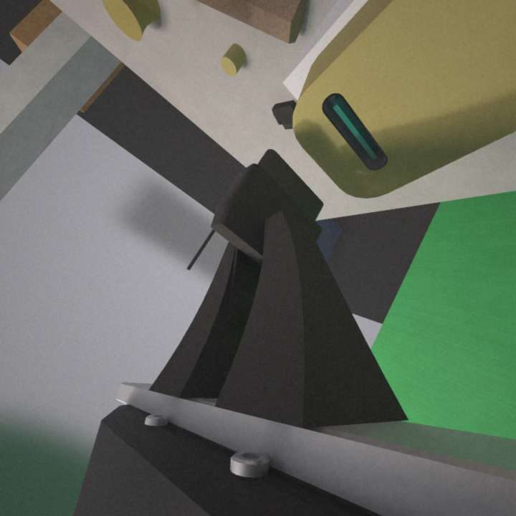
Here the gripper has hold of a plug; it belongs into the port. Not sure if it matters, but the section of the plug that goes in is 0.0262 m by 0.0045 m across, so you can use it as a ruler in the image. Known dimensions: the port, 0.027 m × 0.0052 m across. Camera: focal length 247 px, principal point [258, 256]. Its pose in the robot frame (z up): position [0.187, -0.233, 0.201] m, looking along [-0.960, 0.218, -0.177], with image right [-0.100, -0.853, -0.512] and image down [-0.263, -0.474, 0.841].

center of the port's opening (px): [356, 135]
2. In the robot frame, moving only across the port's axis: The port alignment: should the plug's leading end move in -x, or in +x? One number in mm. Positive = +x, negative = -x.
10.5
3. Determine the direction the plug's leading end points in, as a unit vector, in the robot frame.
[-0.11, 0.04, -0.99]
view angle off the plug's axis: 54°
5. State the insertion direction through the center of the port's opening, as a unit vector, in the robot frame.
[-0.36, 0.28, -0.89]
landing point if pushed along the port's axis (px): [301, 162]
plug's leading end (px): [296, 179]
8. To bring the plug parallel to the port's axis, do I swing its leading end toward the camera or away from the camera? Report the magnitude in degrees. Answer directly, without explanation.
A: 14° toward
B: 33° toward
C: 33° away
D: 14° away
D
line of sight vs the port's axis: 27°
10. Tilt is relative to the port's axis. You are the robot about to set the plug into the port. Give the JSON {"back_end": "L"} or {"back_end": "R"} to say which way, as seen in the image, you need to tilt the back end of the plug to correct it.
{"back_end": "R"}
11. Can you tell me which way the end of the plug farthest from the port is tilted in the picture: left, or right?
Left
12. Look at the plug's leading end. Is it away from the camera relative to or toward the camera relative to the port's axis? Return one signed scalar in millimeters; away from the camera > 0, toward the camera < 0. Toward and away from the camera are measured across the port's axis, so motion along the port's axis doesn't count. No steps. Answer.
10.6
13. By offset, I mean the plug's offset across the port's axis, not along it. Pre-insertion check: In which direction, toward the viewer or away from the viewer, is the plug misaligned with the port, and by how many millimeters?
Away from the viewer, 10.6 mm
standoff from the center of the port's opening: 9.7 mm
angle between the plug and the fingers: 26°
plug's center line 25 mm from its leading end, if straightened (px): [280, 238]
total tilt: 21°
